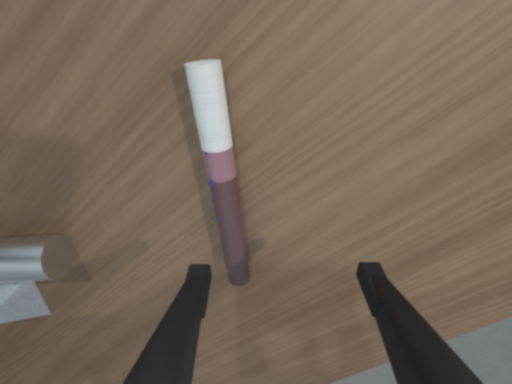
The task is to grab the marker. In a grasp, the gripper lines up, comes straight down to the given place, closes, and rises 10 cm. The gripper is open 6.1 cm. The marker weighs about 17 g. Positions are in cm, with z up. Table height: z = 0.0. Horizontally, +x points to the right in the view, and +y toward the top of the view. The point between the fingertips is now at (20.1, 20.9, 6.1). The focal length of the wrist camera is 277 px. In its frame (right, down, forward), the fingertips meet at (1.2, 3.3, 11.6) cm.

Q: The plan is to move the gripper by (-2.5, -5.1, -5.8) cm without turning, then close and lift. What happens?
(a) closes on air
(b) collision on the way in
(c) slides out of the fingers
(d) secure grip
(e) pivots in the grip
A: d

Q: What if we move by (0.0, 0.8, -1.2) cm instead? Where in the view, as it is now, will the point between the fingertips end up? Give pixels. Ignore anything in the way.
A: (282, 236)

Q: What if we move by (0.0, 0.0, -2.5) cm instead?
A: (279, 231)
